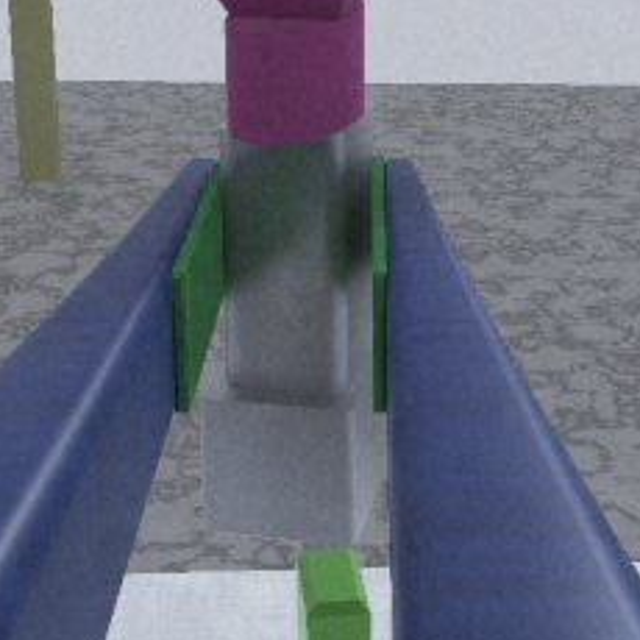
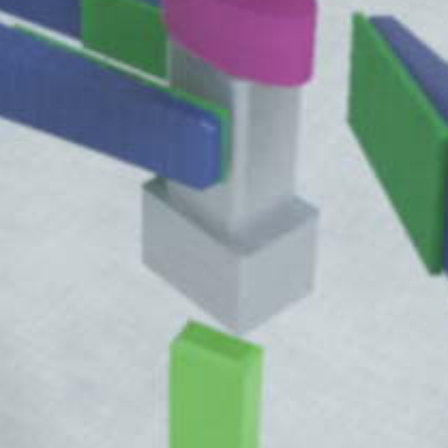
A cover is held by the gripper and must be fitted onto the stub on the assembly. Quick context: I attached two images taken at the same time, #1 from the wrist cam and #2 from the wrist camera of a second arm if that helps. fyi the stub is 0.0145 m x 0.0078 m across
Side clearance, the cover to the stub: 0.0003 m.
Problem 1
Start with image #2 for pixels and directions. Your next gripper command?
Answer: Roll the cover 20 degrees counterclockwise, as seen from its top. Move the cover 0.0013 m left and 0.0031 m toward the camera. Then slide it straight on.
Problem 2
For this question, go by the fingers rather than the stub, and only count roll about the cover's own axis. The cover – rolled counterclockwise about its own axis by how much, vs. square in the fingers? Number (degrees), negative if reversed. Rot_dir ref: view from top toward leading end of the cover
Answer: -12
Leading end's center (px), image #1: [304, 489]
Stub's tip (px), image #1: [332, 574]
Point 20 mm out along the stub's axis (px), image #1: [330, 426]
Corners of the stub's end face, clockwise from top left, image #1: [306, 551], [347, 548], [359, 599], [315, 602]
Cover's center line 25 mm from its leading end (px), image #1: [301, 295]
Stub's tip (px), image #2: [216, 340]
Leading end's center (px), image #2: [226, 276]
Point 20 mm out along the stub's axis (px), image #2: [219, 251]
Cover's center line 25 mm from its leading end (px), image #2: [230, 157]
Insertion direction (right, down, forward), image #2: [0.02, 0.85, 0.52]
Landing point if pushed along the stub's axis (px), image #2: [224, 328]
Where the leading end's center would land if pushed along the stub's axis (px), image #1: [305, 577]
